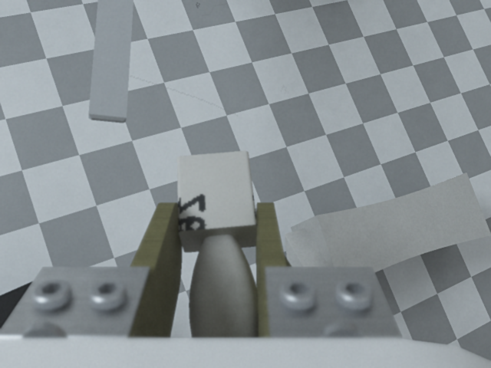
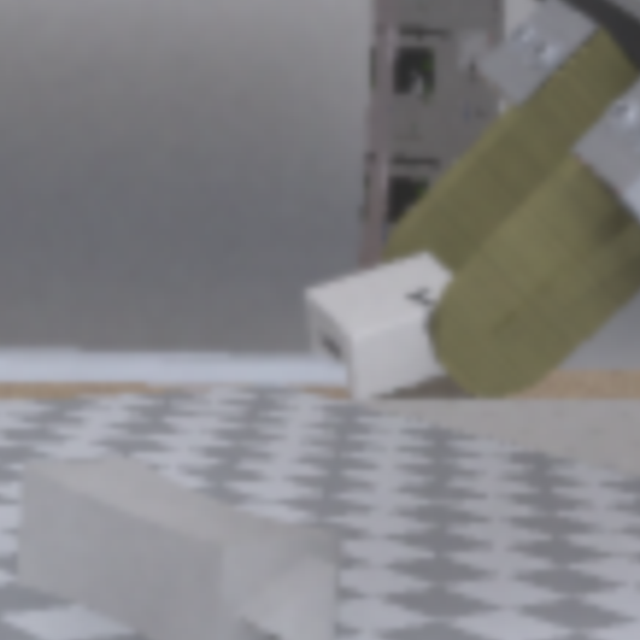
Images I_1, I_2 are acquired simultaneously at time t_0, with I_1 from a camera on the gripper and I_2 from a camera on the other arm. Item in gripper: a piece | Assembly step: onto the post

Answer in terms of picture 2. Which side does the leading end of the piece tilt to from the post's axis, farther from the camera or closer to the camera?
farther
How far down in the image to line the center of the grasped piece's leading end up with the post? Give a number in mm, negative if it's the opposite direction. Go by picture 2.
3
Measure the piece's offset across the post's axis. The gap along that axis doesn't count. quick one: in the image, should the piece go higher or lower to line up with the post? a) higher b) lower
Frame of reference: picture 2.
b
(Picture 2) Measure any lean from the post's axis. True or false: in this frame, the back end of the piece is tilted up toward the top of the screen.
True
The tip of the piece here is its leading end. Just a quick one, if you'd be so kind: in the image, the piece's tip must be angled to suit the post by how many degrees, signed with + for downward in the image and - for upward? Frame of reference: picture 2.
-18°
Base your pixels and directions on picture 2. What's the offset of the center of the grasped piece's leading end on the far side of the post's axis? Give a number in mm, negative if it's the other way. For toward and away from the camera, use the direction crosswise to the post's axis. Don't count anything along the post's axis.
25
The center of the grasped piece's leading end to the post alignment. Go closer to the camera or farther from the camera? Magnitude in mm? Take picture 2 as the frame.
closer, 25 mm
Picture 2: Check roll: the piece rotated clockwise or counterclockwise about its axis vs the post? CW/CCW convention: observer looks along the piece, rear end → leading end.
counterclockwise
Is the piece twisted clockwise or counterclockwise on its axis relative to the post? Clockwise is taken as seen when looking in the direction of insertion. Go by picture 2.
counterclockwise
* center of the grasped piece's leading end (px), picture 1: (214, 166)
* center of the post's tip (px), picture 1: (107, 120)
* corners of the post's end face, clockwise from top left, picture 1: (91, 117), (123, 121), (122, 123), (91, 120)
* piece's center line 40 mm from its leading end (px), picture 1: (226, 332)
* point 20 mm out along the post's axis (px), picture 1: (101, 205)
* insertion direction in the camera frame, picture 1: [-0.01, -0.96, 0.26]
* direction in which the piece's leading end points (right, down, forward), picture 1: [-0.09, -0.84, 0.53]
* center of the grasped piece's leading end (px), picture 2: (330, 345)
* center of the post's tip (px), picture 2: (336, 370)
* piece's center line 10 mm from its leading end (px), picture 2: (393, 325)
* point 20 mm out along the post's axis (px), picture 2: (476, 372)
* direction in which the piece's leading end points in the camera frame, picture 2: [-0.96, 0.28, -0.07]
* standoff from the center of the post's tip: 9 mm
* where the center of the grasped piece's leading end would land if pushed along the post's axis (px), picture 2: (273, 344)
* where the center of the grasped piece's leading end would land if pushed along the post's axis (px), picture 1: (214, 132)
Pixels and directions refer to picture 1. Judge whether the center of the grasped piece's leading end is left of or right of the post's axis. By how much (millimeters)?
right, 25 mm
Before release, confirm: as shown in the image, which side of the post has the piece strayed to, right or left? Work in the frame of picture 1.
Right
